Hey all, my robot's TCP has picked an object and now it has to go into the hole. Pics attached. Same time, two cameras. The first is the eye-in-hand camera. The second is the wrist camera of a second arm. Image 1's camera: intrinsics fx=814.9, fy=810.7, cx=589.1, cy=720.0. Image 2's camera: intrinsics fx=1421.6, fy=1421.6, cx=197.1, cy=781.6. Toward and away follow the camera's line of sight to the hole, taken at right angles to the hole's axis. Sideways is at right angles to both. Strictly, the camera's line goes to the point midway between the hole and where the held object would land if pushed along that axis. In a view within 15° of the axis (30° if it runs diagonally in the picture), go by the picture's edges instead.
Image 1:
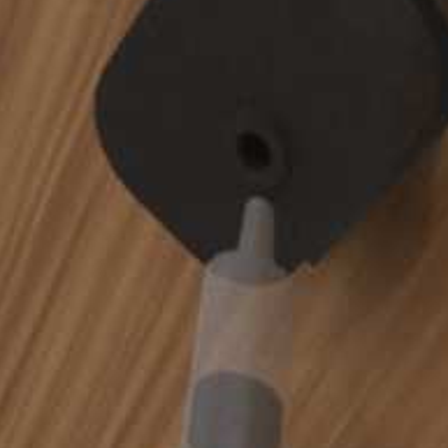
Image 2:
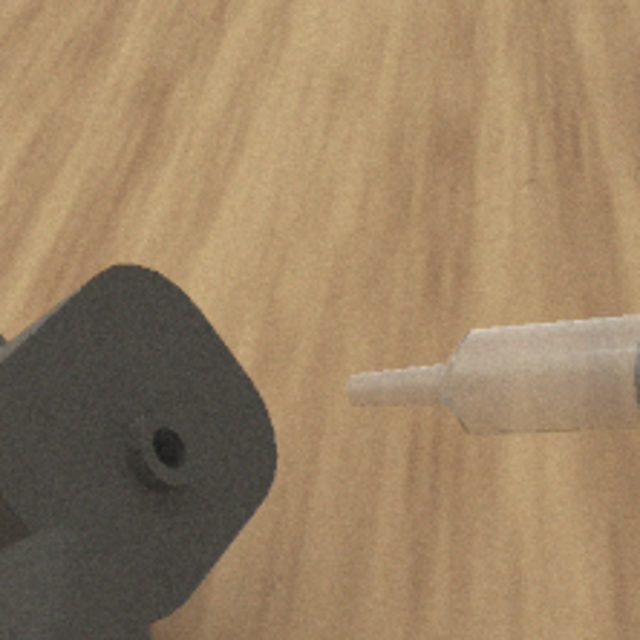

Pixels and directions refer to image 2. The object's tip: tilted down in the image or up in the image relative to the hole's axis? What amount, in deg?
up, 21°

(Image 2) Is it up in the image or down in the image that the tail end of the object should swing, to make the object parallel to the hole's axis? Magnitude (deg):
up, 21°

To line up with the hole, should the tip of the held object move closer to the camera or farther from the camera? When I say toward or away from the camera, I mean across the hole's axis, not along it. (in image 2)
closer

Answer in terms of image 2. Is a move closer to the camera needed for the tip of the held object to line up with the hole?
yes
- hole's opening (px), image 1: (253, 152)
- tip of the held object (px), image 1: (260, 210)
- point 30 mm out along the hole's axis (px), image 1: (164, 223)
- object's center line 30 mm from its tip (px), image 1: (240, 390)
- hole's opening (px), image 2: (169, 447)
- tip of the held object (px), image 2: (355, 390)
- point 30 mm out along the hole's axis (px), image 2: (369, 332)
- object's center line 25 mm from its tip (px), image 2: (582, 376)
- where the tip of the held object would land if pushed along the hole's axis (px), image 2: (223, 462)
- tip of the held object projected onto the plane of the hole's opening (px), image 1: (310, 163)

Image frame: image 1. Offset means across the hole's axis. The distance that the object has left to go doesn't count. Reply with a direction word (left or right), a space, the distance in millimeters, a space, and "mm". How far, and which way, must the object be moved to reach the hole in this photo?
left 8.0 mm

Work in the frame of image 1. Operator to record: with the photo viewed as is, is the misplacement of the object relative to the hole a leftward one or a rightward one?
Rightward
